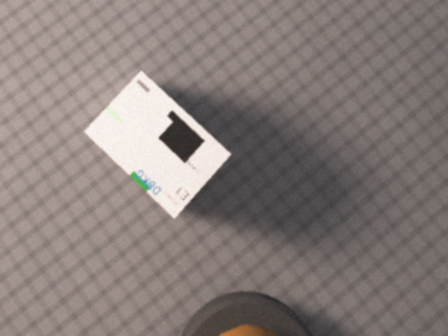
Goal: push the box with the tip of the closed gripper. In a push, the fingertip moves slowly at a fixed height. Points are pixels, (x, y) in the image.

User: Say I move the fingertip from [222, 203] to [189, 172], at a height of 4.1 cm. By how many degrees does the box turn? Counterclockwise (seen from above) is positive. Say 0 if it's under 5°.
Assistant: 0
